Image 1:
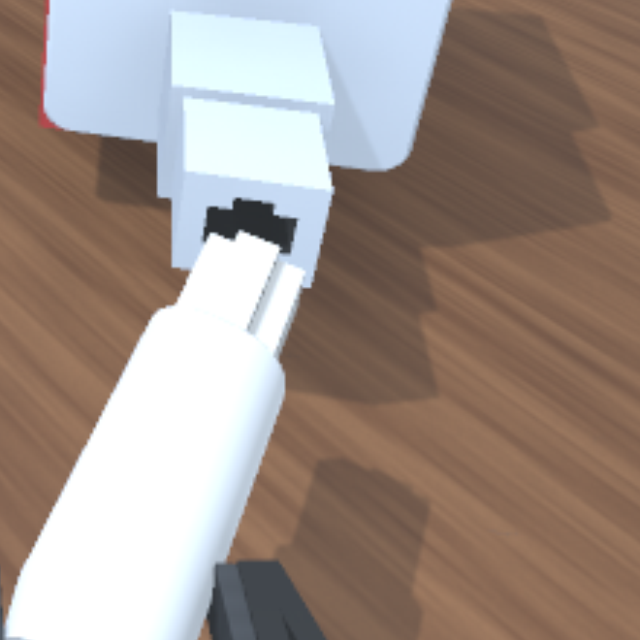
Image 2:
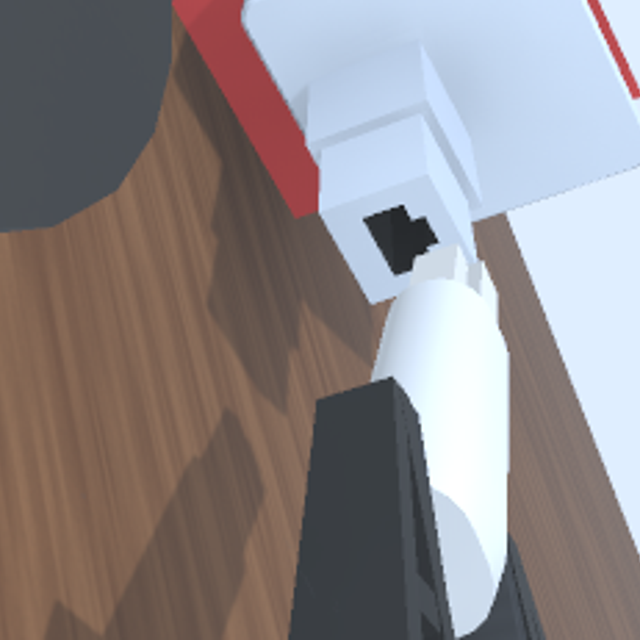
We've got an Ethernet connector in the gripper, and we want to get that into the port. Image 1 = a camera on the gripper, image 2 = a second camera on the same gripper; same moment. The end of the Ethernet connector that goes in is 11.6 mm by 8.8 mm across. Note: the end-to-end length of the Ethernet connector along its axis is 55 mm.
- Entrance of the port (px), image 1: (249, 230)
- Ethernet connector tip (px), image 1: (254, 268)
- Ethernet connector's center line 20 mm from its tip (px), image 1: (201, 390)
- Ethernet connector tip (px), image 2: (453, 288)
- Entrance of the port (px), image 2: (398, 240)
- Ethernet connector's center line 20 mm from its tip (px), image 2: (444, 360)
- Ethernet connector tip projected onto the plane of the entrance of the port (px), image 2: (444, 217)
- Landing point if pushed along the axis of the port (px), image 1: (246, 184)
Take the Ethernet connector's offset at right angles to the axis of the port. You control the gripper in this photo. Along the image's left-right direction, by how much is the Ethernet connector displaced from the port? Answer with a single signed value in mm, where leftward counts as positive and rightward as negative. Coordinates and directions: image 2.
-7.4 mm
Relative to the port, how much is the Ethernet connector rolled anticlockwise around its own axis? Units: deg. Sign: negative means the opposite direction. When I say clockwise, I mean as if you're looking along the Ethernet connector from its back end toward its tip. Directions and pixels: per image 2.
0.0
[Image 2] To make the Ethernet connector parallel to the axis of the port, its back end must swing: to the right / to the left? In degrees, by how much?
7.2° right
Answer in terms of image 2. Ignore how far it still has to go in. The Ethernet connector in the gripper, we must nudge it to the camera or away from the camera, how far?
Away from the camera, 4.2 mm.
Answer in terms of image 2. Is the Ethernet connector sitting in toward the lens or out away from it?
in
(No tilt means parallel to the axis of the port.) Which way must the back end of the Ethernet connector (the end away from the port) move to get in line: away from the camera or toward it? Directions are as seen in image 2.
Away from the camera
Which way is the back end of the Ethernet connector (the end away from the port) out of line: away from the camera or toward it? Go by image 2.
Toward it
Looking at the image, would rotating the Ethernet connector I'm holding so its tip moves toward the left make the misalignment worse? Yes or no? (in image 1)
No
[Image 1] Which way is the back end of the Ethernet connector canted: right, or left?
It's canted left.
